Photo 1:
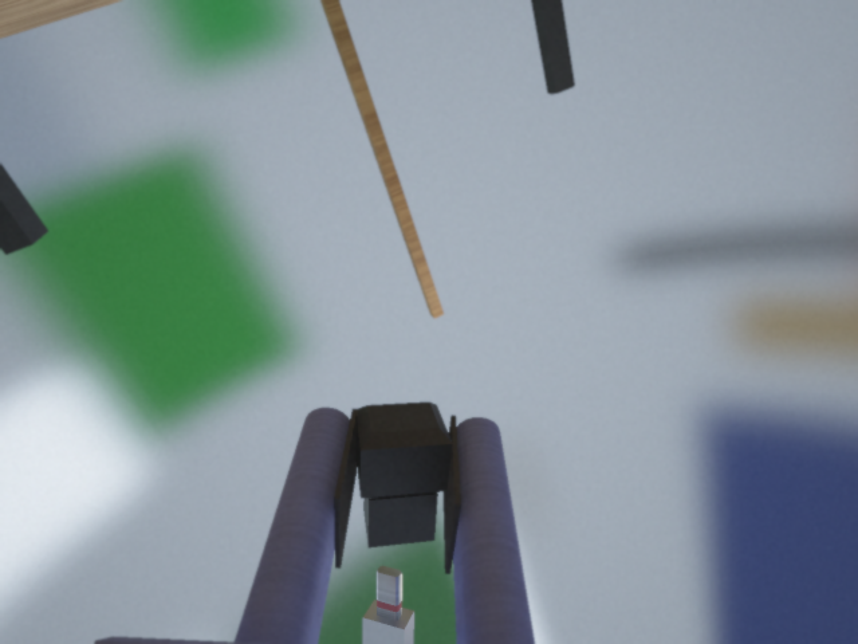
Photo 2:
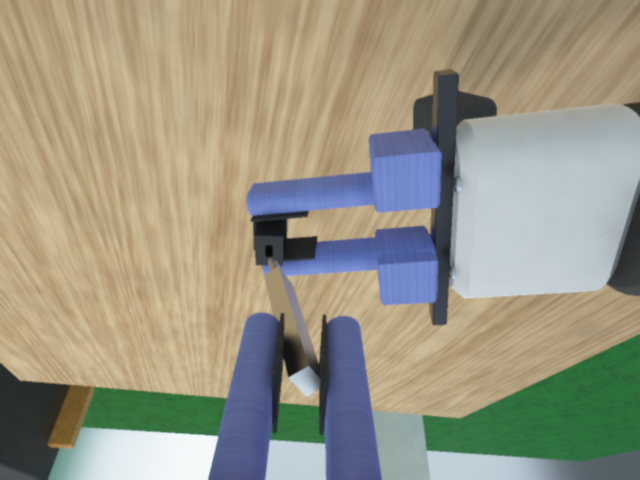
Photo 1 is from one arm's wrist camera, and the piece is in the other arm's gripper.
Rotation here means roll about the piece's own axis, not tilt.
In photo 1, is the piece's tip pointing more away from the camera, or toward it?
Toward
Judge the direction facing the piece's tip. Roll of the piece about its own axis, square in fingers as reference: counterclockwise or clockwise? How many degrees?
Clockwise, 31°
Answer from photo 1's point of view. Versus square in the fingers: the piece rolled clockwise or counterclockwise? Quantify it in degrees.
Clockwise, 31°
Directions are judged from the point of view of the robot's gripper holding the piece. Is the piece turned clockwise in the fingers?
No
